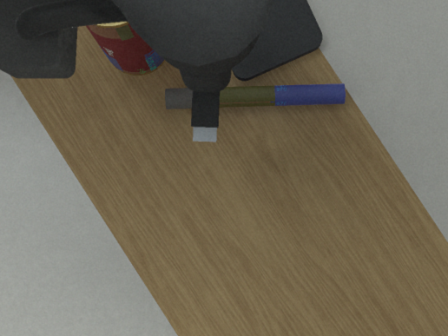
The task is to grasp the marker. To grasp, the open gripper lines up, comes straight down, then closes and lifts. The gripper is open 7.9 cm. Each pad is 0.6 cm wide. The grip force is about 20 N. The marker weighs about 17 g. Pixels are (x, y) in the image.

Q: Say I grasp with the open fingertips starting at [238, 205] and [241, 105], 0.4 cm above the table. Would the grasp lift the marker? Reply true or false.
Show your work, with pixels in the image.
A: Way in: a finger hits the marker at [238, 95].
Answer: false
